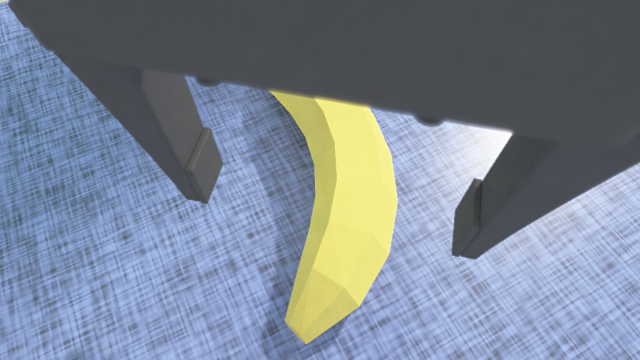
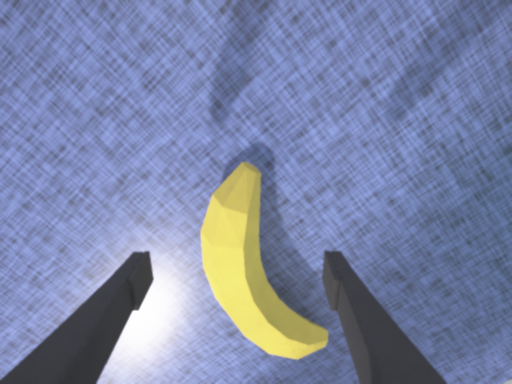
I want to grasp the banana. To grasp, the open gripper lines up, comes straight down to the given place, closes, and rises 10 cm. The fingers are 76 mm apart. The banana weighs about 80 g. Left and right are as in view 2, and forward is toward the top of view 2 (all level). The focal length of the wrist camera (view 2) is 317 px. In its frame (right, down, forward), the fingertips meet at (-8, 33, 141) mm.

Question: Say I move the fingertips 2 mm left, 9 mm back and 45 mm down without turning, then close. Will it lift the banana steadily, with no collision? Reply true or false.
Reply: true

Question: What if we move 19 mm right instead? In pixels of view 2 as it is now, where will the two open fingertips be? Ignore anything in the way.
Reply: (194, 265) and (365, 264)

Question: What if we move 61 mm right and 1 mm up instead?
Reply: (289, 267) and (462, 267)

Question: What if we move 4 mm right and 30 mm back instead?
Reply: (168, 316) and (326, 316)

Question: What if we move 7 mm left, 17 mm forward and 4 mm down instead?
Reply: (135, 227) and (309, 226)

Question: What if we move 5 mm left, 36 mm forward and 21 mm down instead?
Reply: (146, 173) and (310, 172)
